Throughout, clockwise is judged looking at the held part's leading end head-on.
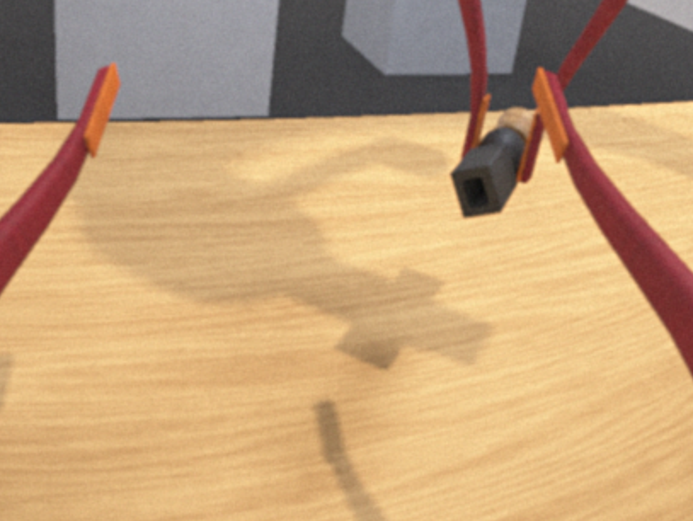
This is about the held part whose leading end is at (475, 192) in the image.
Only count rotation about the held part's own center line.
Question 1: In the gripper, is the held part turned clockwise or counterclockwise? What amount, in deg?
Counterclockwise, 29°
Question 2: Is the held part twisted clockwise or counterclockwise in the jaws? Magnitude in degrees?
Counterclockwise, 29°
